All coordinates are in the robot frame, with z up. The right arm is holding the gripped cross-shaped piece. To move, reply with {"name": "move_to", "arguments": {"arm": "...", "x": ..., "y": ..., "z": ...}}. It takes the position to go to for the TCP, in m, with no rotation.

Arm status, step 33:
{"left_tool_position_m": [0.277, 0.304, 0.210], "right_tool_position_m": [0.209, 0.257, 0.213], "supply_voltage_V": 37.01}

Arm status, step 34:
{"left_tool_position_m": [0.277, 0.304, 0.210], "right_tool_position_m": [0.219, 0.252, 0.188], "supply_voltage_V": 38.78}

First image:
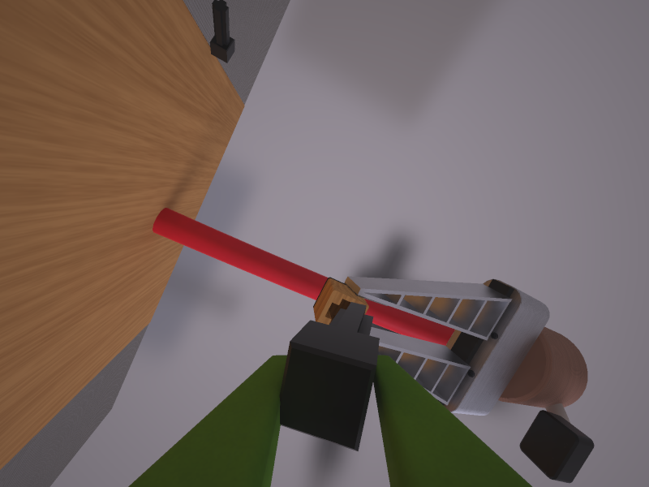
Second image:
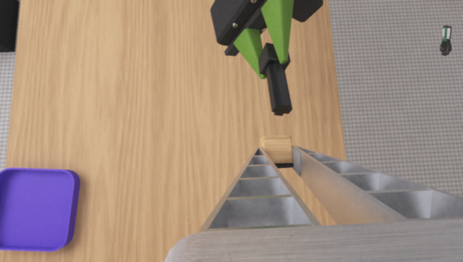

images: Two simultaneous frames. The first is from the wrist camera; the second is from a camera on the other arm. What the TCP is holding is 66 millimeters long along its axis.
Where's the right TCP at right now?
[0.219, 0.252, 0.188]

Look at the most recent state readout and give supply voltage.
38.78 V

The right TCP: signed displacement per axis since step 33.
[0.010, -0.005, -0.025]
